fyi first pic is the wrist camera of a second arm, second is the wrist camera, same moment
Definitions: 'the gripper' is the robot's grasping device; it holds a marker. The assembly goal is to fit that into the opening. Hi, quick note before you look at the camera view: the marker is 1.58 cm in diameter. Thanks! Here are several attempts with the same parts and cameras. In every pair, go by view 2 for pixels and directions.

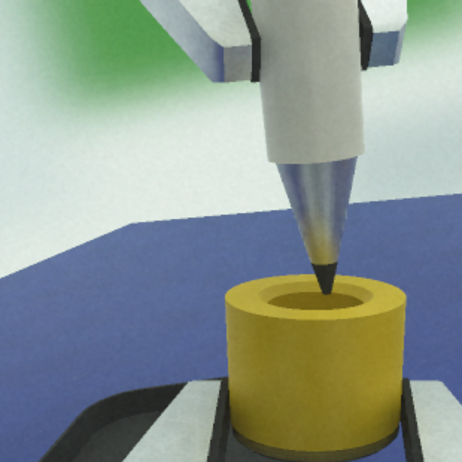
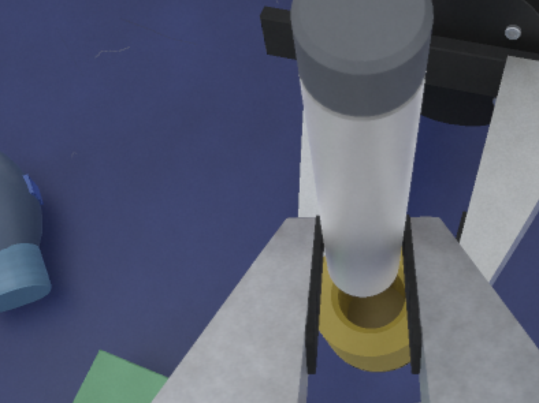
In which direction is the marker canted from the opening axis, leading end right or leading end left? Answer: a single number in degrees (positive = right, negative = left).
-6

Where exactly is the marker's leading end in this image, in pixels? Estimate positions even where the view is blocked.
x=363, y=292

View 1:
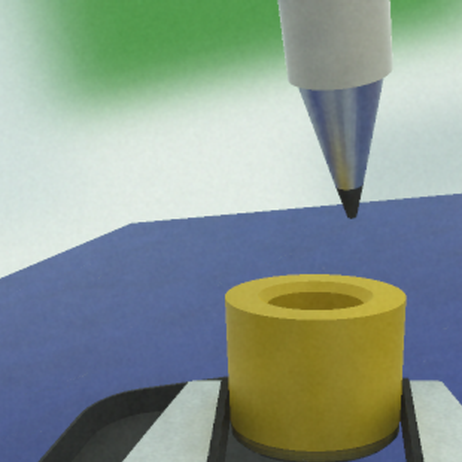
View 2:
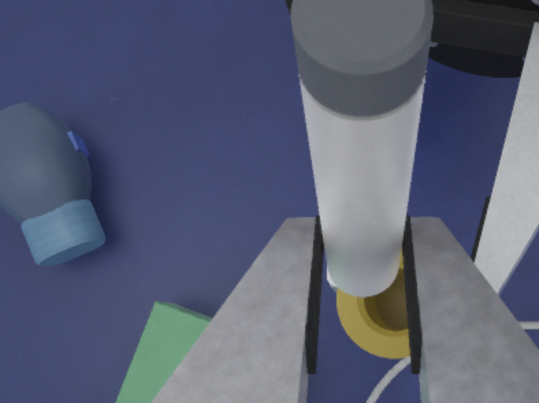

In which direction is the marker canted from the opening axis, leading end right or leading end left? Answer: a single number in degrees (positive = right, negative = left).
-10

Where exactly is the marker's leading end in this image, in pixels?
x=363, y=292

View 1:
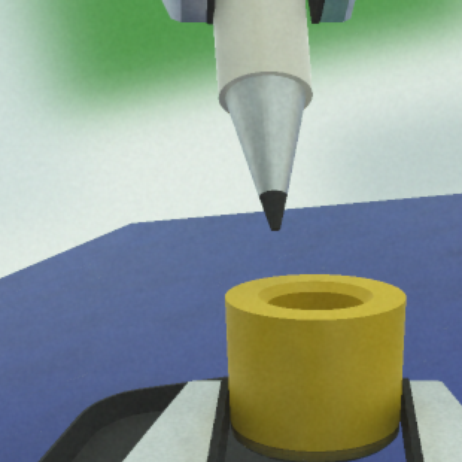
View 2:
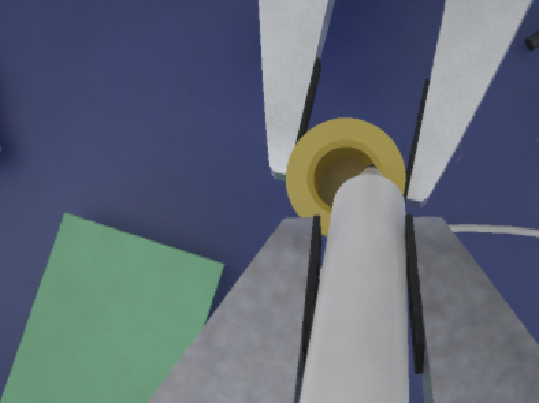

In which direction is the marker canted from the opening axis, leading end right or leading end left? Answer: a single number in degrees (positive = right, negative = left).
1

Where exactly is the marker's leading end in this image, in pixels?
x=372, y=167

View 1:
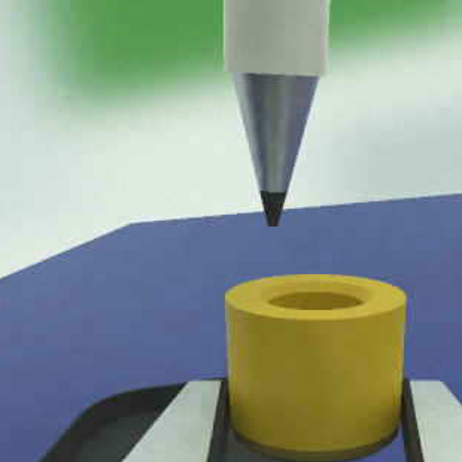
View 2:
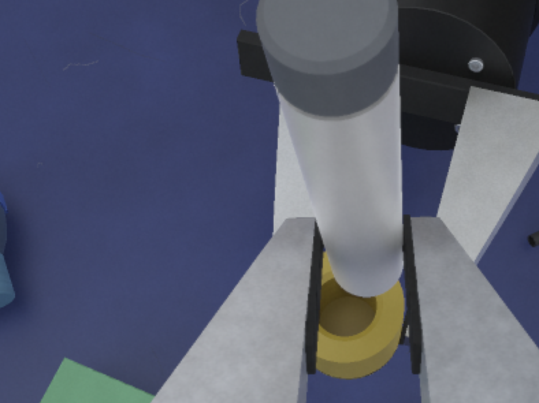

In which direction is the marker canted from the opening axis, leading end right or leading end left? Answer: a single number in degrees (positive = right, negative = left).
2

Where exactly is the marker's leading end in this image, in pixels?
x=372, y=292
